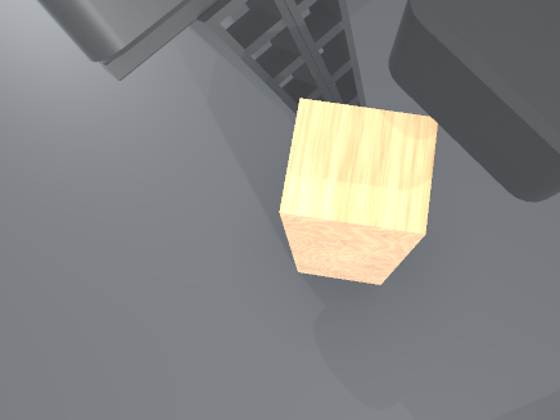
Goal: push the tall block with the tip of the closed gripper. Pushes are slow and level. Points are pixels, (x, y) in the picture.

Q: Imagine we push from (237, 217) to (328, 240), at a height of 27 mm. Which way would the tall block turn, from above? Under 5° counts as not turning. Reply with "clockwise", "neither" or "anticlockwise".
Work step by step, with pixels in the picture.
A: In the picture, it goes mostly right.
The center of mass is at (350, 214). Projected to the push's height, it's at (347, 229).
The push's line passes below the center of mass.
Pushing right, below the center of mass, turns it counterclockwise.
Answer: anticlockwise
